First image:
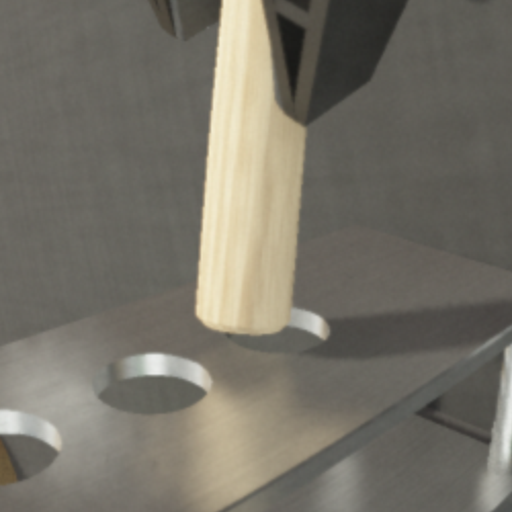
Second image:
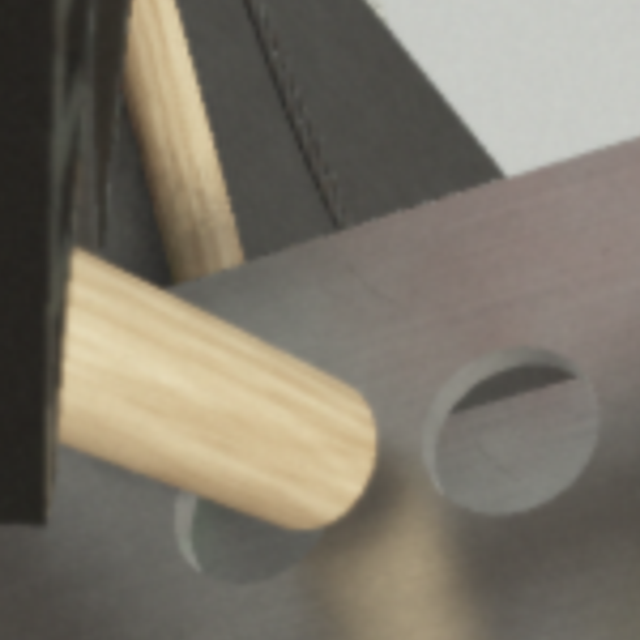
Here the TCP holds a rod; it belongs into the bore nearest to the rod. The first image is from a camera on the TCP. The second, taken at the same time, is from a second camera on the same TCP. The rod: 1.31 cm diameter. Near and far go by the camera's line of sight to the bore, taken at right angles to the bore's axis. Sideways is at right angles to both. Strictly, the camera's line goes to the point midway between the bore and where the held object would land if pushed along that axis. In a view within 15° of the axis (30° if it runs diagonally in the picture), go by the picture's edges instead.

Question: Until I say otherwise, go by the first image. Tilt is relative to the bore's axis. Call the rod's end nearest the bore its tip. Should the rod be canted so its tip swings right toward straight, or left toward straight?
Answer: Right

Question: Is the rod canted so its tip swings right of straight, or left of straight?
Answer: Left

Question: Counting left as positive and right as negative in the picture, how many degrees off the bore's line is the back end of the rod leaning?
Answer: -4°

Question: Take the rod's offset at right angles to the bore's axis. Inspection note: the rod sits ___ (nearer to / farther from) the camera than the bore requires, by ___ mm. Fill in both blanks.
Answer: Nearer to, 6 mm

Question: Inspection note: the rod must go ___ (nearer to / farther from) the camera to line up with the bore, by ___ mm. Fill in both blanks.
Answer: Farther from, 6 mm

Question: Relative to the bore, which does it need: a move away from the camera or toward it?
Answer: away

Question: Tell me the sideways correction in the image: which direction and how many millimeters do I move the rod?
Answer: Right, 5 mm

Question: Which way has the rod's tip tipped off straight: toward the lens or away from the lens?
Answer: Toward the lens, by 14°.
